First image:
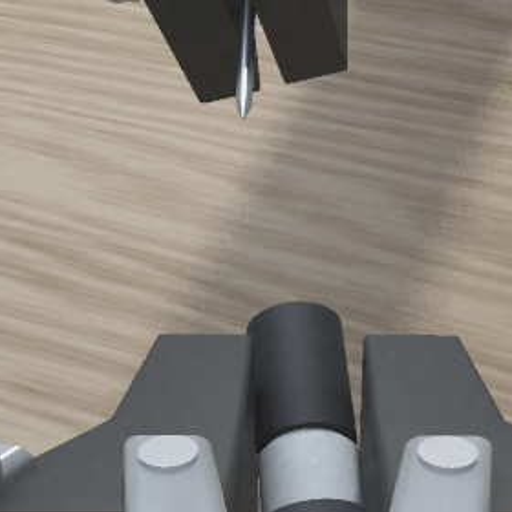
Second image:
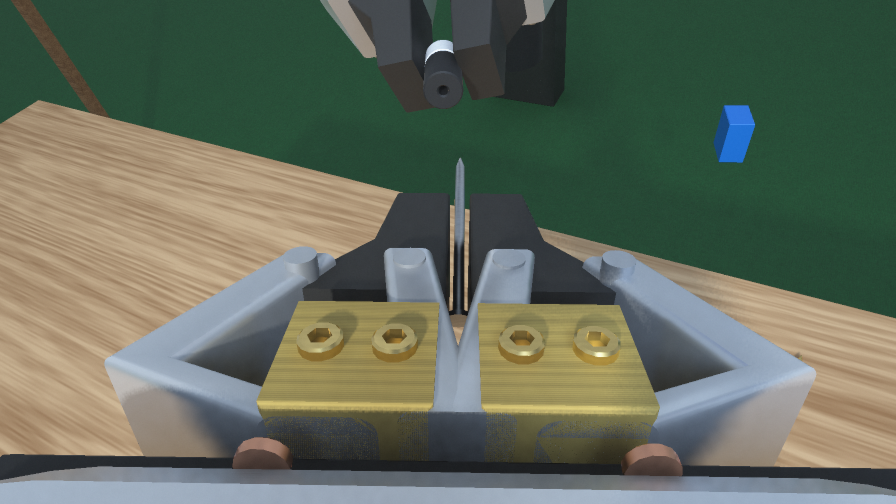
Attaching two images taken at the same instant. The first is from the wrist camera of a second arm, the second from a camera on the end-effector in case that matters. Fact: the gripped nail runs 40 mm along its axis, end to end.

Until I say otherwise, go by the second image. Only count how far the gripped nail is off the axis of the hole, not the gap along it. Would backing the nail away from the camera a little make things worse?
Yes
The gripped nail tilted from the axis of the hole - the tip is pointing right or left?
Right
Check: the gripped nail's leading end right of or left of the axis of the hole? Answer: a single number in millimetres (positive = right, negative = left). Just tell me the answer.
4
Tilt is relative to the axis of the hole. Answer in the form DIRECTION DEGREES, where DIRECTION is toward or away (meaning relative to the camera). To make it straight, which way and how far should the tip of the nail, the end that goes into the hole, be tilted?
away 13
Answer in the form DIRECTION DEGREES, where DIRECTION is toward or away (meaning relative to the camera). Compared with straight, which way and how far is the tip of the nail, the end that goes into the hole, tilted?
toward 13
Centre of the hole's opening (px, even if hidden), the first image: x=293, y=326
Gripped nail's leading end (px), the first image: x=243, y=119
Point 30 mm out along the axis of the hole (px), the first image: x=271, y=119
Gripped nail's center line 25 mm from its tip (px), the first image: x=248, y=15
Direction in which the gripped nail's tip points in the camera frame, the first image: [0.02, 0.78, -0.62]
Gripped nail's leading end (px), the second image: x=460, y=158
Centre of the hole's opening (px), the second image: x=443, y=91
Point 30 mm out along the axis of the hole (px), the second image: x=443, y=149
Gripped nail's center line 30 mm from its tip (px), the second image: x=458, y=273
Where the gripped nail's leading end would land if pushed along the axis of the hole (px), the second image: x=457, y=94
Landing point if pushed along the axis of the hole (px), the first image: x=263, y=337
